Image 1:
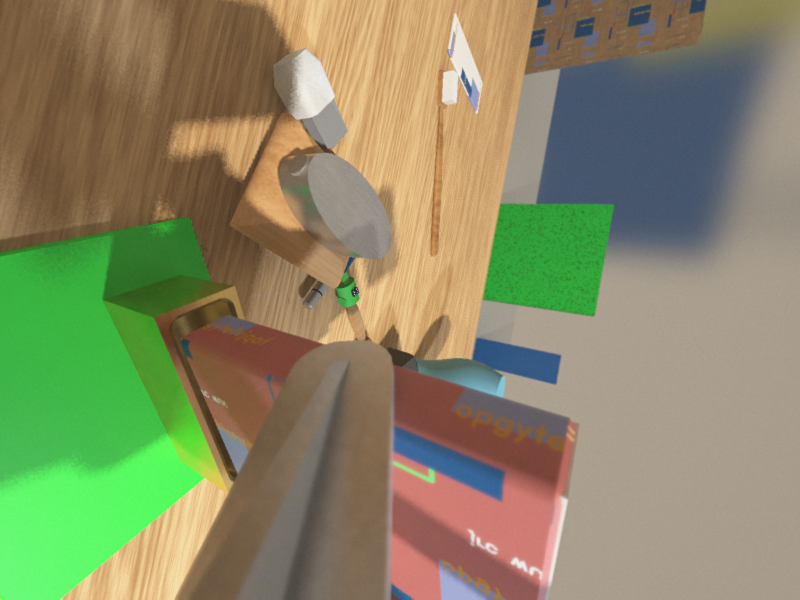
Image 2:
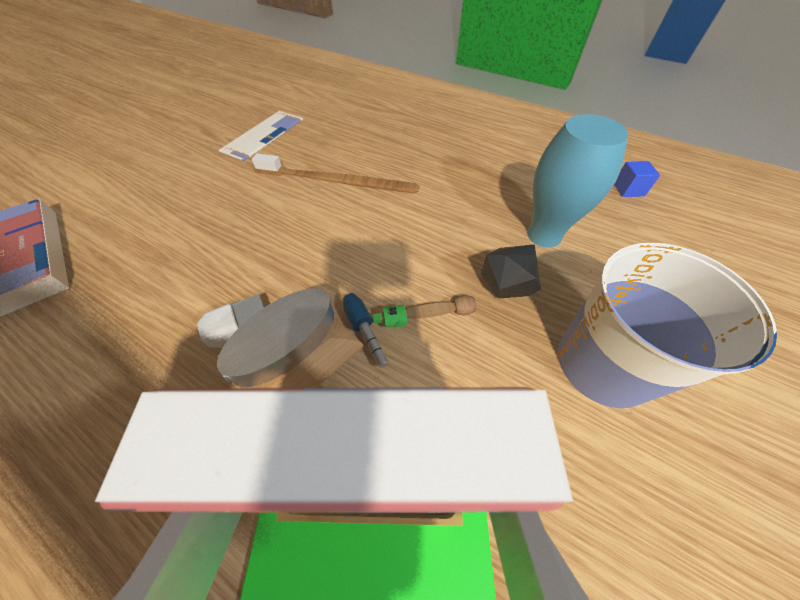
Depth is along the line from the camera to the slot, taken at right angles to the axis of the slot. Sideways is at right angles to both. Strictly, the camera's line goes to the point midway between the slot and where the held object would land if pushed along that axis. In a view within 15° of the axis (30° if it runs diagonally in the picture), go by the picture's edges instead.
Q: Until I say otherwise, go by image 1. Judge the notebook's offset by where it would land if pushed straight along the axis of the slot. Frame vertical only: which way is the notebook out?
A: Toward the bottom
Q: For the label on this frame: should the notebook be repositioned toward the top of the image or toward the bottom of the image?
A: Top
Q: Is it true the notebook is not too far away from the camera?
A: No
